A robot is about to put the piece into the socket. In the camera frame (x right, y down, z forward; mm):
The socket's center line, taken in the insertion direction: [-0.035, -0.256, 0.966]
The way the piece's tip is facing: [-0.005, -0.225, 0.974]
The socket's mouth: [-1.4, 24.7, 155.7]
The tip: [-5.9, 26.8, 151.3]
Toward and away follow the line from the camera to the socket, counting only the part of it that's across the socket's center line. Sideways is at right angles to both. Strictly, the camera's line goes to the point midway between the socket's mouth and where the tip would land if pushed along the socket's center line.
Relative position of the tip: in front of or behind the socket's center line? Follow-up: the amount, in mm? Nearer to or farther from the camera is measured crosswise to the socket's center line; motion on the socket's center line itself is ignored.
0.8 mm behind
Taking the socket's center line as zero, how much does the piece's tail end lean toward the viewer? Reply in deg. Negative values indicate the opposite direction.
2
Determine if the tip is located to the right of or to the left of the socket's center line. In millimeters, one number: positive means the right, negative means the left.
-4.8
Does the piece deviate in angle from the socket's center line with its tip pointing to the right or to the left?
Right
